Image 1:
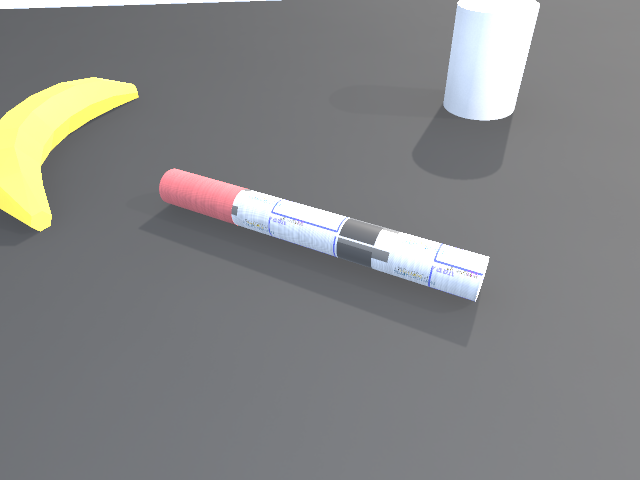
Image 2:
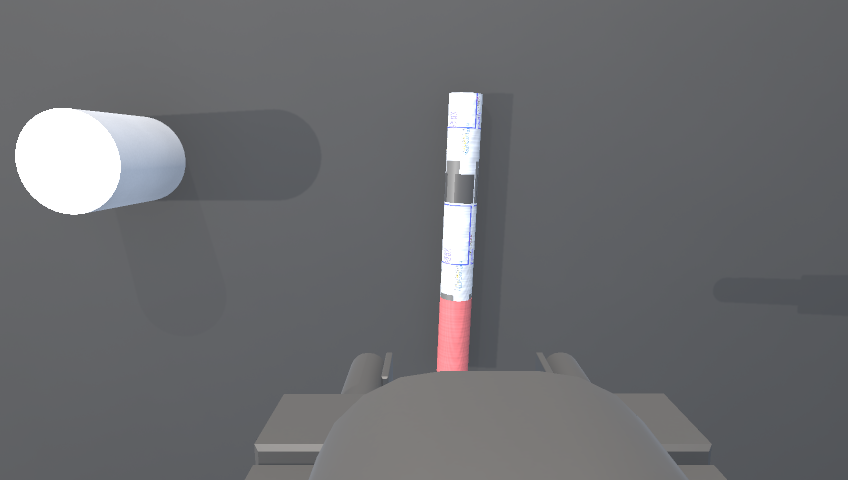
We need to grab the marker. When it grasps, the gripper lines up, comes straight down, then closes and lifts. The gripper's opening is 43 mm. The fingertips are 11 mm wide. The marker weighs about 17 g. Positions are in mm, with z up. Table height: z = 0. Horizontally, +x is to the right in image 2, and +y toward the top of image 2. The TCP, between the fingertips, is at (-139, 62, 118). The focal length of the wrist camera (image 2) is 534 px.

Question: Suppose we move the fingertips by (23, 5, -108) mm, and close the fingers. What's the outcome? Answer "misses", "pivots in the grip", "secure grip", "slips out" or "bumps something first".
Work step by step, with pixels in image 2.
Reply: Open fingertips: (453, 271) and (539, 271)
Their height above the table: 10 mm
Way in: a finger hits the marker at (452, 284).
Answer: bumps something first

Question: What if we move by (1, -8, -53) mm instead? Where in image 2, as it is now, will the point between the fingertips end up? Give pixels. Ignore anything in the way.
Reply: (457, 334)

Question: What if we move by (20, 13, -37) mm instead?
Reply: (513, 295)

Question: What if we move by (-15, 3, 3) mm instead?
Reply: (415, 362)

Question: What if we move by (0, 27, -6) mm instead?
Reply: (463, 276)

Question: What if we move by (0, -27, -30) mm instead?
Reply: (457, 404)

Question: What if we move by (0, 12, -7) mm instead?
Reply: (463, 323)

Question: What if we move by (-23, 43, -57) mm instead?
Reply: (398, 207)
